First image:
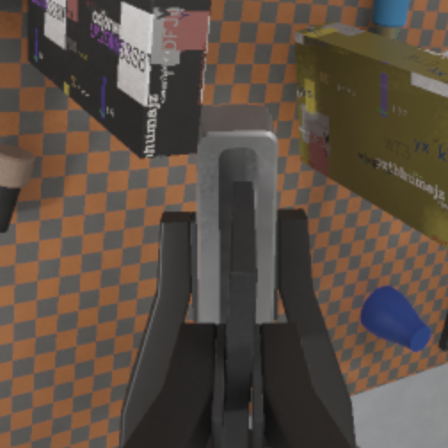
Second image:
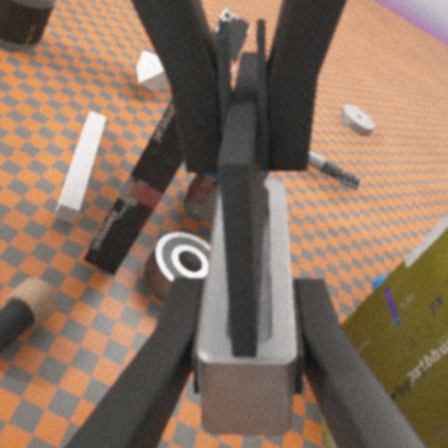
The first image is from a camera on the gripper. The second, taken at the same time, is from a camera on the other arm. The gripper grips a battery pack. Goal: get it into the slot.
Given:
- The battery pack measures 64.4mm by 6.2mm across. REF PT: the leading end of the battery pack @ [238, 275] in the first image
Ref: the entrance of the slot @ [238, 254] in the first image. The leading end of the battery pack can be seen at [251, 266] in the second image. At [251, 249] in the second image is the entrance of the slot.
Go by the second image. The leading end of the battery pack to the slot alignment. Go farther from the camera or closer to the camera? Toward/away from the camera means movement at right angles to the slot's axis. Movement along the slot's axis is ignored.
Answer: farther
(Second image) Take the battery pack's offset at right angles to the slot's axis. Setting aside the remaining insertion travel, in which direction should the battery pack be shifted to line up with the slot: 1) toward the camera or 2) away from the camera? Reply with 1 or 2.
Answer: 2
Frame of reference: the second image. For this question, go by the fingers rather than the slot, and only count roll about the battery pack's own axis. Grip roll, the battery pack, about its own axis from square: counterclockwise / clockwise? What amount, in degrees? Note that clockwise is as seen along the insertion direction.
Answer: clockwise, 2°
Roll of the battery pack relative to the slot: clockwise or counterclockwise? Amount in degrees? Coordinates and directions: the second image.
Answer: clockwise, 2°
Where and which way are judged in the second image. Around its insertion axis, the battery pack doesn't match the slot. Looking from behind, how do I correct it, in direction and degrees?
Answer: Counter-clockwise by 2°
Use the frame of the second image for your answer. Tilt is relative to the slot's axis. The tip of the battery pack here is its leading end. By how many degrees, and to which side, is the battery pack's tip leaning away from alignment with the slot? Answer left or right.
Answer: 2 degrees, right
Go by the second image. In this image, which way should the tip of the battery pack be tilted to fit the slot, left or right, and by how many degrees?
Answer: Left, 2 degrees
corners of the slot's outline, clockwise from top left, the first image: [218, 148], [258, 147], [255, 349], [219, 349]
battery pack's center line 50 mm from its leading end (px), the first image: [237, 382]
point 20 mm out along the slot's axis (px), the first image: [240, 288]
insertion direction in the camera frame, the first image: [-0.04, -0.33, 0.94]
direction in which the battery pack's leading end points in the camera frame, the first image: [0.00, -0.33, 0.94]
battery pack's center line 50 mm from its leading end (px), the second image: [245, 109]
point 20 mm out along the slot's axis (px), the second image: [251, 194]
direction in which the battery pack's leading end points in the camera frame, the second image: [0.04, 0.89, 0.46]
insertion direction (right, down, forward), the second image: [0.00, 0.89, 0.46]
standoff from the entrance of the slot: 0.3 mm
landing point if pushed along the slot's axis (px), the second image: [251, 266]
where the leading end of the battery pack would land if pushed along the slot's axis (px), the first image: [238, 275]
